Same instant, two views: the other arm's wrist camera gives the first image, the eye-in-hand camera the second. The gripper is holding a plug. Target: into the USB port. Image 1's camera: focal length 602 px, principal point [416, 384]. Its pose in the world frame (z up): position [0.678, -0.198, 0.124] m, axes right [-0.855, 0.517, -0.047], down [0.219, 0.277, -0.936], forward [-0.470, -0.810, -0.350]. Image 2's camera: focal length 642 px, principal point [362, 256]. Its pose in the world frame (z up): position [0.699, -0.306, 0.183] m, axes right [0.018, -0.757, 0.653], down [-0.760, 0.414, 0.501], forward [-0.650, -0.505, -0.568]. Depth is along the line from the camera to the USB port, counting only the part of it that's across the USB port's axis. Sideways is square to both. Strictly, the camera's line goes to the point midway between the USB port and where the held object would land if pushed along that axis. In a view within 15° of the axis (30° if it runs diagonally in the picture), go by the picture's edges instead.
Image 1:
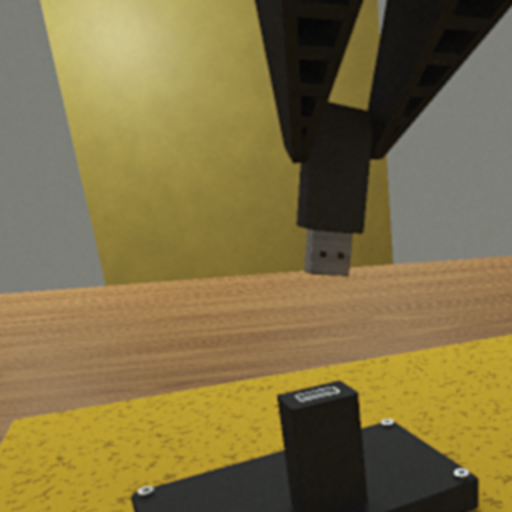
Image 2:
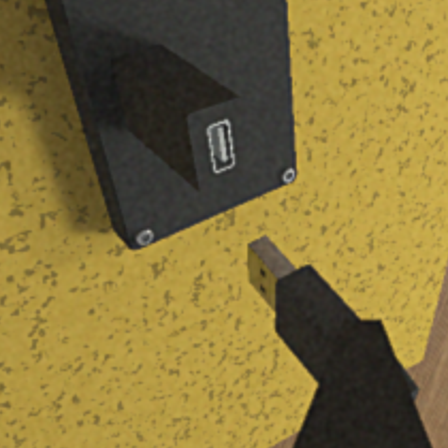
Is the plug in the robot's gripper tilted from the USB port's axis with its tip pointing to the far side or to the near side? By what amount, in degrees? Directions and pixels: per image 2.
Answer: 8° to the near side

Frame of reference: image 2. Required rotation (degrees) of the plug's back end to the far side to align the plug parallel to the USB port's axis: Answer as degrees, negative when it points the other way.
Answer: -8

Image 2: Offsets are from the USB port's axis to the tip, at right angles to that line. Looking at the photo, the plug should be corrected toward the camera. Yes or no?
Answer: No

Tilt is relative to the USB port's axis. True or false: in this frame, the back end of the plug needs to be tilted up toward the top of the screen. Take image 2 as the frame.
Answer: True

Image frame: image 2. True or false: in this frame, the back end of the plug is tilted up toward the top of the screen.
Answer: False

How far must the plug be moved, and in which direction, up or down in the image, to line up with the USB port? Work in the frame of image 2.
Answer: 14 mm up
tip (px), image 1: [326, 274]
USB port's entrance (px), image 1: [317, 393]
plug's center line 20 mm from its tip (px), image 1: [332, 200]
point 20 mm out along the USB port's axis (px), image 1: [310, 334]
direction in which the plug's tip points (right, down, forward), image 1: [-0.12, 0.96, 0.27]
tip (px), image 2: [256, 258]
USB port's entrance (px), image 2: [221, 147]
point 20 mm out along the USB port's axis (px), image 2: [266, 181]
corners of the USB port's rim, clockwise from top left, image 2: [208, 127], [227, 121], [232, 164], [215, 171]
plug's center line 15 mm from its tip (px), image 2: [299, 308]
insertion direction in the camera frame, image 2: [-0.65, -0.50, 0.57]
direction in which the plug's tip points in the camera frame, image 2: [-0.63, -0.64, 0.45]
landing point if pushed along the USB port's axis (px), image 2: [160, 171]
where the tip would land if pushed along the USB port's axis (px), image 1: [340, 409]

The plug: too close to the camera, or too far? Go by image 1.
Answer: Too close

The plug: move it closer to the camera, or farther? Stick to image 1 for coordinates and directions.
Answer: Farther

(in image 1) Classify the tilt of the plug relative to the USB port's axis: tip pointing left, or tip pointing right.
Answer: left

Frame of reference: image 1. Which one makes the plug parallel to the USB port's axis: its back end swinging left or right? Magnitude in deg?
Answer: 10° left
